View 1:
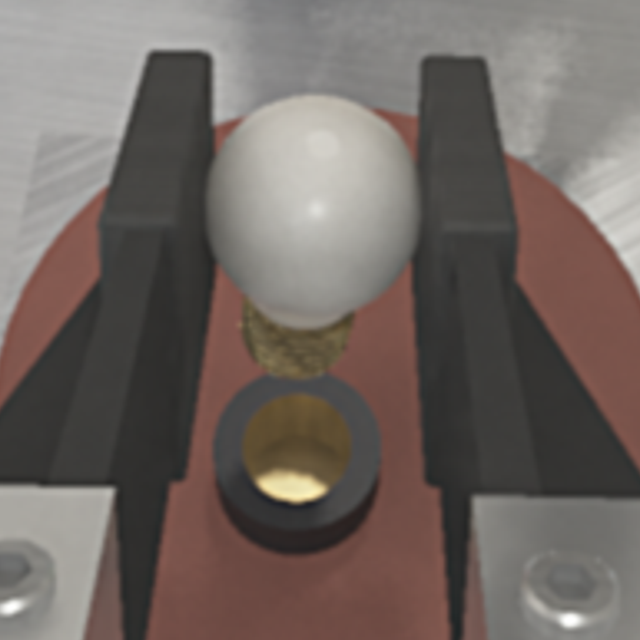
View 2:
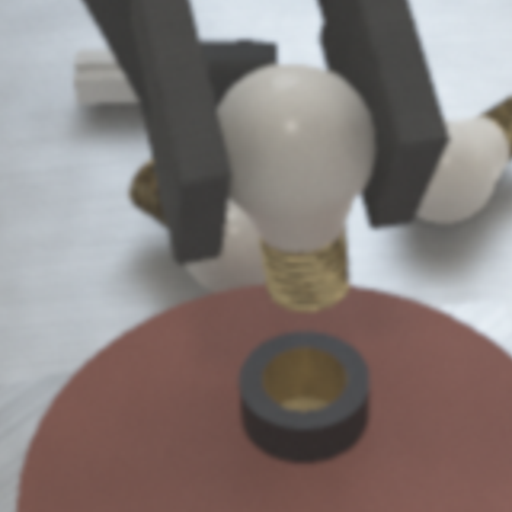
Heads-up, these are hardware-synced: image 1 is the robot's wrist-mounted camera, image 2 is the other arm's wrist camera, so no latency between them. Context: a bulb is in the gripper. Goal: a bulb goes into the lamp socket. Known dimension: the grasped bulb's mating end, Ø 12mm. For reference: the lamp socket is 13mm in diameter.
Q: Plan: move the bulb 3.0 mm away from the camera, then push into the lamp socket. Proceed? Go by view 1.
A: No. That move goes the wrong way. Tilt the bulb's top 5 degrees left, pivoting on its leading end. Move the bulb 3.0 mm toward the camera. Then guide it straight in.
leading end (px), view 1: x=295, y=330
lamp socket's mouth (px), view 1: x=297, y=445
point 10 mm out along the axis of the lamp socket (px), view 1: x=296, y=408
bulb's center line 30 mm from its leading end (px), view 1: x=317, y=178
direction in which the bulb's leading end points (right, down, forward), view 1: [-0.09, 0.65, 0.76]
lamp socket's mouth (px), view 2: x=304, y=378
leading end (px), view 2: x=308, y=283
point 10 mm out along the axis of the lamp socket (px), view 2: x=303, y=332
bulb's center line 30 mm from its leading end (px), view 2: x=288, y=115
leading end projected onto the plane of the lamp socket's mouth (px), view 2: x=309, y=392
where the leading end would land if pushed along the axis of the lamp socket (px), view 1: x=297, y=421
